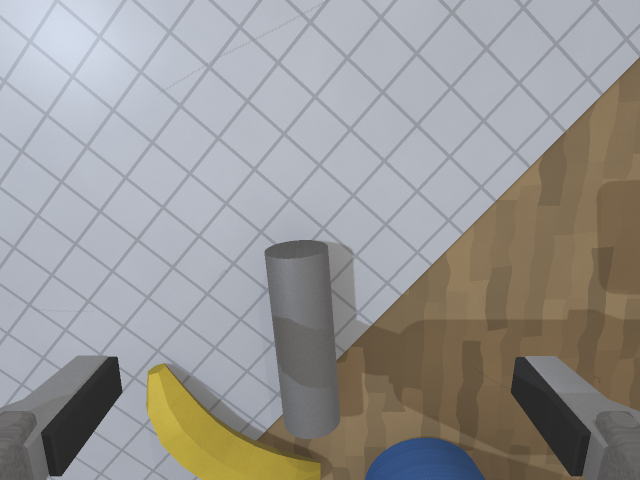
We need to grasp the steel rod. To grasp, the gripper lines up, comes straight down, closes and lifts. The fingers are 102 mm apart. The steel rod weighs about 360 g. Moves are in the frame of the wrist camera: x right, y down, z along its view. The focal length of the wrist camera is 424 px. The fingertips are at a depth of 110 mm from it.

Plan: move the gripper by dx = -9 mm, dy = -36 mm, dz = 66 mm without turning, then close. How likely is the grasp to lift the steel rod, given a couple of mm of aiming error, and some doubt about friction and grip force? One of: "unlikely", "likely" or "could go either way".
could go either way
